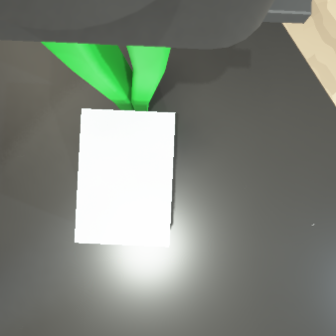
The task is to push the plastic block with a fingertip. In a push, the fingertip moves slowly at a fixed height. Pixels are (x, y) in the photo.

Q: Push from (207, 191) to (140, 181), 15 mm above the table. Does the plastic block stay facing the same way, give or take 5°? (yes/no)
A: yes

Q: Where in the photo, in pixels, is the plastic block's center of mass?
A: (130, 179)

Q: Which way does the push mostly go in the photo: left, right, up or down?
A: left
